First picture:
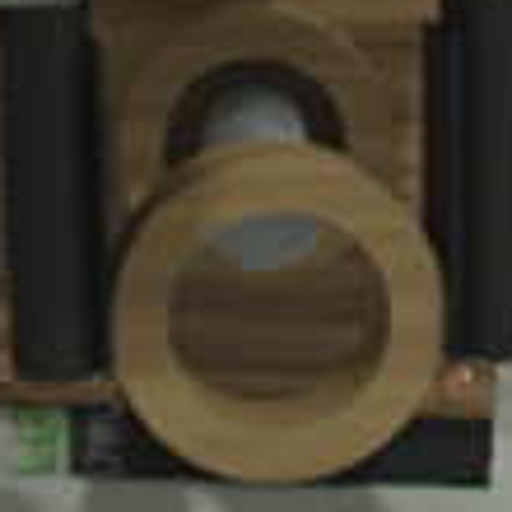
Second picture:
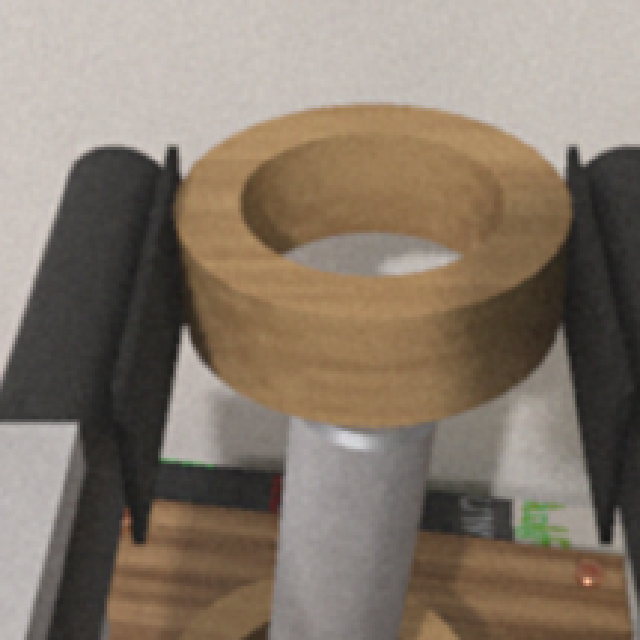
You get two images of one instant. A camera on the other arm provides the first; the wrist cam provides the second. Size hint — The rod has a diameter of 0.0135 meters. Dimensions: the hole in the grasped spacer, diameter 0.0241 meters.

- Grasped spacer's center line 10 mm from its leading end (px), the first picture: (277, 318)
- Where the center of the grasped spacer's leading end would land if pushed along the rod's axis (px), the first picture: (263, 289)
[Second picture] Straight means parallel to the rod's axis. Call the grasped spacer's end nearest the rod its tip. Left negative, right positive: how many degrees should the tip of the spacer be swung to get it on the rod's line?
-6°
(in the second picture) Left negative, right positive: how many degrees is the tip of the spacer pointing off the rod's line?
6°
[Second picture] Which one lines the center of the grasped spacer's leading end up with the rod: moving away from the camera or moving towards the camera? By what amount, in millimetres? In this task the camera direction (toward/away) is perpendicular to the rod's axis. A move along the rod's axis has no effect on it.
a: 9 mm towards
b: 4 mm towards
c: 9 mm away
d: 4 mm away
a
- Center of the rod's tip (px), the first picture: (263, 213)
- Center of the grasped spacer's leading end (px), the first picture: (264, 296)
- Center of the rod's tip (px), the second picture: (367, 391)
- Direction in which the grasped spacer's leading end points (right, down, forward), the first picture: [-0.06, -0.20, 0.98]
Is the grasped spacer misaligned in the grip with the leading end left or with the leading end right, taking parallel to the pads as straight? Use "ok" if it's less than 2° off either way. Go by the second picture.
ok
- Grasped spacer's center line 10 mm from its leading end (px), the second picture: (372, 215)
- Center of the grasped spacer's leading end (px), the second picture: (372, 303)
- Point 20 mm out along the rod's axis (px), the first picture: (267, 251)
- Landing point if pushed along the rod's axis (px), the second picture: (368, 333)
